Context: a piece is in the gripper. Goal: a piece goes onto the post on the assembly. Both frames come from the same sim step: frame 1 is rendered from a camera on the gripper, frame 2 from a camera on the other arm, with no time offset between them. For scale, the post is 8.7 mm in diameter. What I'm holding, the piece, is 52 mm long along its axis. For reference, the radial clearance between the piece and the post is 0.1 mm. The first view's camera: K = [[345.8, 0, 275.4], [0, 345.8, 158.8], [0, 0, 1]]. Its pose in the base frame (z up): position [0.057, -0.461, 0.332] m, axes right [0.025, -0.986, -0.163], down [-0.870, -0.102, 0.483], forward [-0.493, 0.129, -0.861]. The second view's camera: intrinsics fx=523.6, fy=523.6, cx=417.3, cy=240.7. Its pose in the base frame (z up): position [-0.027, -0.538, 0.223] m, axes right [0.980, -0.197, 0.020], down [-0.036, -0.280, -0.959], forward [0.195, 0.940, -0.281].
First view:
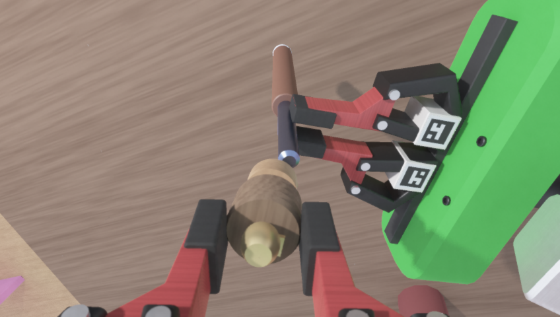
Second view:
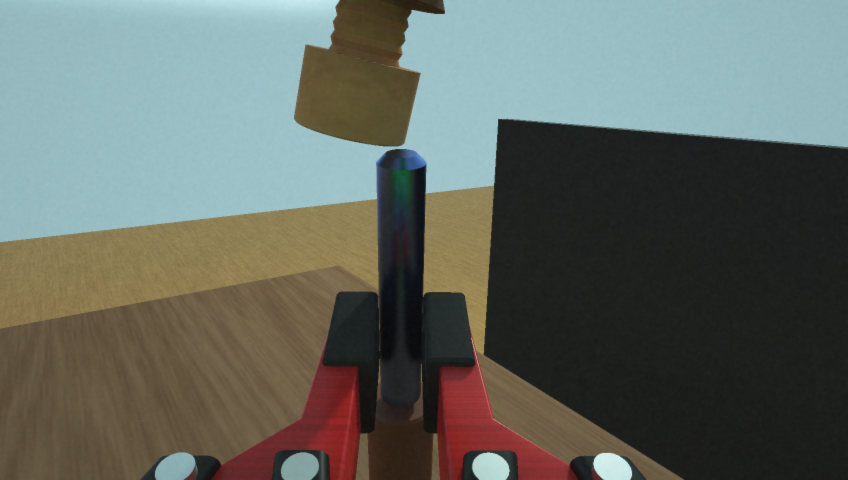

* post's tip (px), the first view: x=289, y=161
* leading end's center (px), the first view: x=272, y=181
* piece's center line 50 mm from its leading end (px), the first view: x=259, y=250
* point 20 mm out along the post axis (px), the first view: x=291, y=191
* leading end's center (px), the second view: x=350, y=131
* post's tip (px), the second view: x=401, y=153
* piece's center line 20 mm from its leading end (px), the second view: x=373, y=12
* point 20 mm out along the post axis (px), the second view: x=401, y=28
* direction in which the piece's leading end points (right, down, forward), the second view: [-0.23, 0.92, 0.32]
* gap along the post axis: 3 mm
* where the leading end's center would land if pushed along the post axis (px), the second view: x=350, y=145
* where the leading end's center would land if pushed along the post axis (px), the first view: x=272, y=178
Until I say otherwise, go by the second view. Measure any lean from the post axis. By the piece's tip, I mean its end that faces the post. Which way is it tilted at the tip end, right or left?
left
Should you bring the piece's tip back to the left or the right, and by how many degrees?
The right, 13°
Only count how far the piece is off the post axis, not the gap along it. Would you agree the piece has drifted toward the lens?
No
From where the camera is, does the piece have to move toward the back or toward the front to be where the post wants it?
front
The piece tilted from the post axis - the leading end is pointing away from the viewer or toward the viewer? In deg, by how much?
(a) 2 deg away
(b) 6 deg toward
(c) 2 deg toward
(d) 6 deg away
b
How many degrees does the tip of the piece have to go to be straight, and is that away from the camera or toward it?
6°, away from the camera
